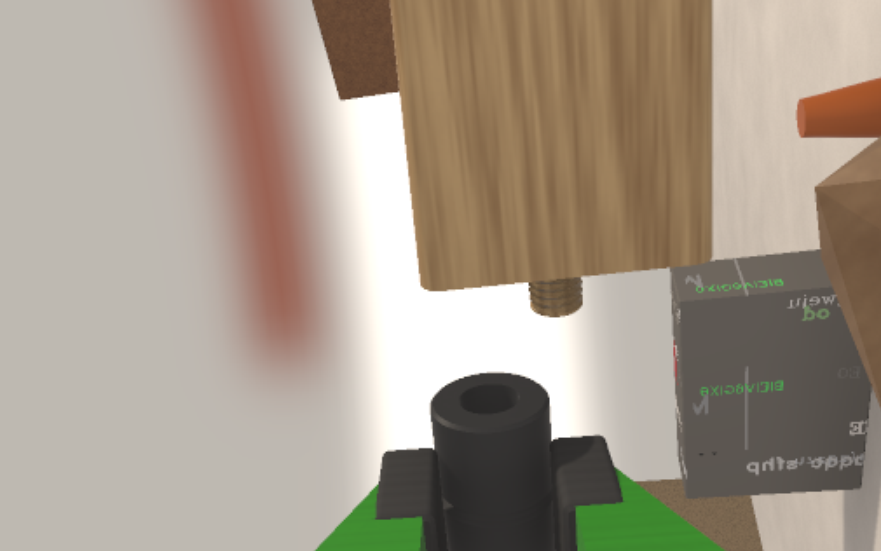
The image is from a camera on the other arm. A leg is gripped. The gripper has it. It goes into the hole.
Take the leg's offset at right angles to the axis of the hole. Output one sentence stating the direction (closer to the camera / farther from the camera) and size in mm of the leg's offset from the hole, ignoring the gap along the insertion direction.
The leg is 4 mm farther from the camera.
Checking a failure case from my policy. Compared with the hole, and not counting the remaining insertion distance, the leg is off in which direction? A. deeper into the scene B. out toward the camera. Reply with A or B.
A
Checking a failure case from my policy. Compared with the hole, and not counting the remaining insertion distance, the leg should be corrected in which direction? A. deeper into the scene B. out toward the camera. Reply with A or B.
B
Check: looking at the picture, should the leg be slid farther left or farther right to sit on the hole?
Farther left
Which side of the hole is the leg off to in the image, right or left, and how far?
Right, 8 mm
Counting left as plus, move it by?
8 mm
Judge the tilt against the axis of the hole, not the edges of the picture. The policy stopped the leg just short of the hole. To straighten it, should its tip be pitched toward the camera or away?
Its tip should be pitched toward the camera.
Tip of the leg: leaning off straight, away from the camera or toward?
Away
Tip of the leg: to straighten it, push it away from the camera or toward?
Toward
